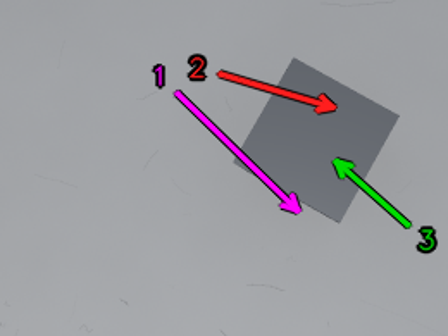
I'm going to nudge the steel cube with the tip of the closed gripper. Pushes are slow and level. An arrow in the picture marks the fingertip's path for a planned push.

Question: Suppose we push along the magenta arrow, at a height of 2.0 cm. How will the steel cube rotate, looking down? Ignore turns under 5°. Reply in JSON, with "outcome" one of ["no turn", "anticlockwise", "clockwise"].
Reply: {"outcome": "anticlockwise"}
